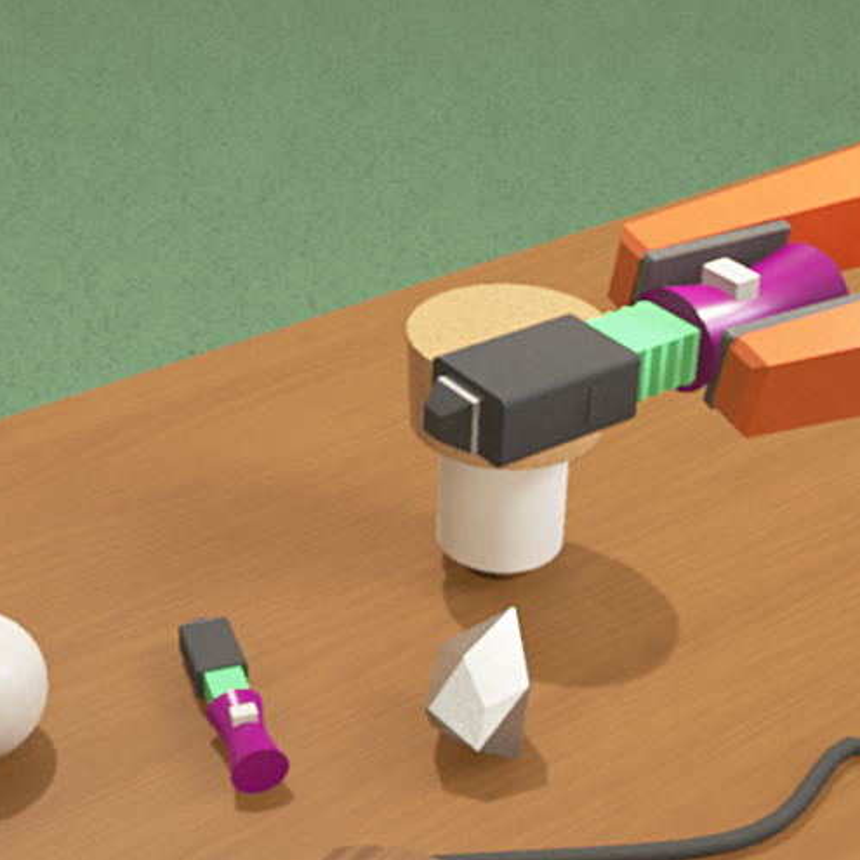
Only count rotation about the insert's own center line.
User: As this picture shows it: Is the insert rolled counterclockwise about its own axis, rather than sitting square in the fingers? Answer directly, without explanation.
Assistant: Yes
